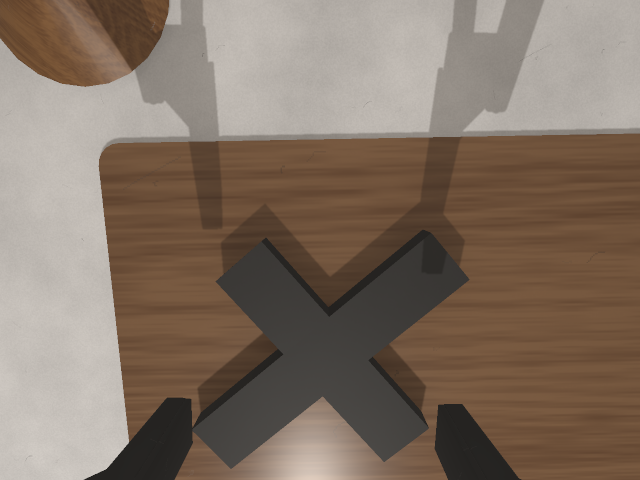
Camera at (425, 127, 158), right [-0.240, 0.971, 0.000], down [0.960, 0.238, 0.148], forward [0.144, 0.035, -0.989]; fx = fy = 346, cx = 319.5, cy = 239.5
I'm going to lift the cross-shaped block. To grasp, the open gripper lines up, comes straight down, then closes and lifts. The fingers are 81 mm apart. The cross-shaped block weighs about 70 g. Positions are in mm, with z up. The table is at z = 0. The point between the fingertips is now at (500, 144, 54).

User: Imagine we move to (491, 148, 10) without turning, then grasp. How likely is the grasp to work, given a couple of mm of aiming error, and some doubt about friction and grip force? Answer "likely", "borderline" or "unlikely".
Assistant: borderline
